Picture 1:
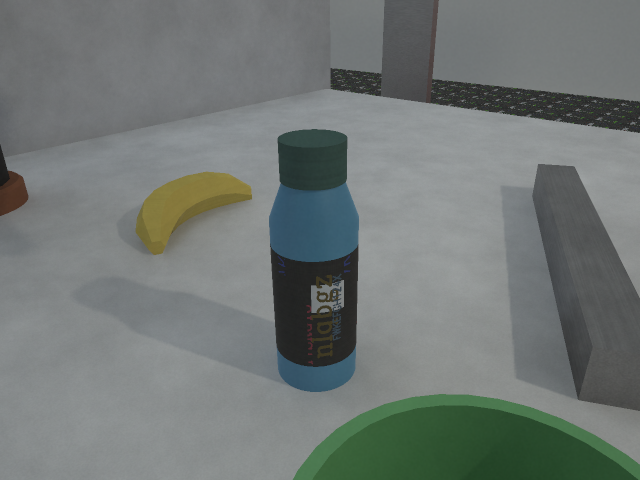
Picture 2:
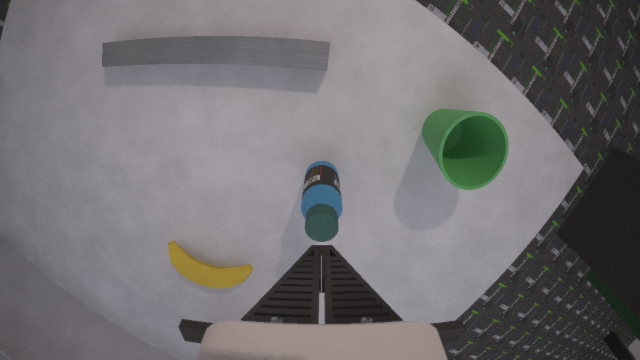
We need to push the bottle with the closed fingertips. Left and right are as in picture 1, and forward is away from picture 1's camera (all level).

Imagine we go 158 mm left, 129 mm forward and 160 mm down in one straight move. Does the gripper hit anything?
No.
